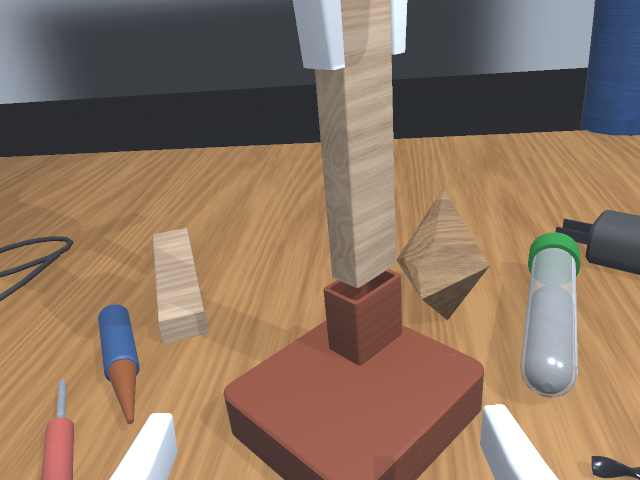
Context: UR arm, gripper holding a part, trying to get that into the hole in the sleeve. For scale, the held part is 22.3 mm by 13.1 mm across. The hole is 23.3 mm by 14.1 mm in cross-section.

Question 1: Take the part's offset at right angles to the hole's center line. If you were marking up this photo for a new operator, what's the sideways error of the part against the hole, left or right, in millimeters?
Right, 0.9 mm
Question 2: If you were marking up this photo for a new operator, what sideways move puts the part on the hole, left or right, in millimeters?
Left, 0.9 mm
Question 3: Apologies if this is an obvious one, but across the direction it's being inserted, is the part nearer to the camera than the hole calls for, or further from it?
nearer
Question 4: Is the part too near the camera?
Yes
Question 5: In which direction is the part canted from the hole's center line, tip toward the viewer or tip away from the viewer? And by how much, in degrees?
0°
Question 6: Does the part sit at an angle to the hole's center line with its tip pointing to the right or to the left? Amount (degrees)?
0°
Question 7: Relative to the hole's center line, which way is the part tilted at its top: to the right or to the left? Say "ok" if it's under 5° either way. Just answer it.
ok
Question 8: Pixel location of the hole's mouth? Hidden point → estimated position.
(362, 281)
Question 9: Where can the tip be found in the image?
(364, 270)
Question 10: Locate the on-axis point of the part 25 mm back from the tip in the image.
(361, 208)
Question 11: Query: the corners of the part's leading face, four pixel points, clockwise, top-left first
(331, 276), (370, 253), (397, 263), (357, 288)
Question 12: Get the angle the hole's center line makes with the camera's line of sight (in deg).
59
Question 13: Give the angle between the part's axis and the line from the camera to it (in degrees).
60
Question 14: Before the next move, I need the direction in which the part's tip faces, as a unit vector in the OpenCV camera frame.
[0.08, 0.89, 0.44]
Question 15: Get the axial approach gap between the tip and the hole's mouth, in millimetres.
7.3
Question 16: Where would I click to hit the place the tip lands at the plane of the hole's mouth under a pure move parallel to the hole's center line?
(365, 286)
